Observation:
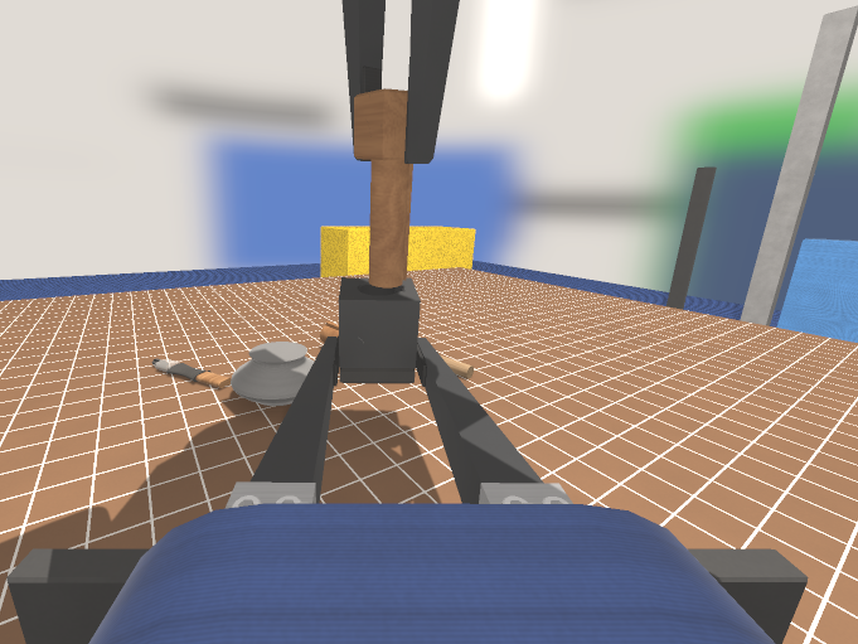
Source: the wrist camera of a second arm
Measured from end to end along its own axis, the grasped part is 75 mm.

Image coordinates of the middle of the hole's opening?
(378, 288)
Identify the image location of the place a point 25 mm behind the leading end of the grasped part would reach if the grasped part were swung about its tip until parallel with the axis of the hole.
(387, 226)
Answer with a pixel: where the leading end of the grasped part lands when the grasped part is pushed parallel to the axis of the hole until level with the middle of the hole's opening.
(385, 288)
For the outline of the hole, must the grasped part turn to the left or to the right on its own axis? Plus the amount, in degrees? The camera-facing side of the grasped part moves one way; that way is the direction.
29 degrees left
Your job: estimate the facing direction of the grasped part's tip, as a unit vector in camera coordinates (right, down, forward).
[-0.01, 0.93, 0.37]
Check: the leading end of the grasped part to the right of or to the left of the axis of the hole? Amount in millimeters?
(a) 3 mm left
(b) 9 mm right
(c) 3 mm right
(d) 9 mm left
c
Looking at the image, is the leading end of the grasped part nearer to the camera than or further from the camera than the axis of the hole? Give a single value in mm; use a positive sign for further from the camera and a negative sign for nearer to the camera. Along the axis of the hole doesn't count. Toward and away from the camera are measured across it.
-1
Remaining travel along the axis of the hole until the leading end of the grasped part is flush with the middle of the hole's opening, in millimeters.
3 mm
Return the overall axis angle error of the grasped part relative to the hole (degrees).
0
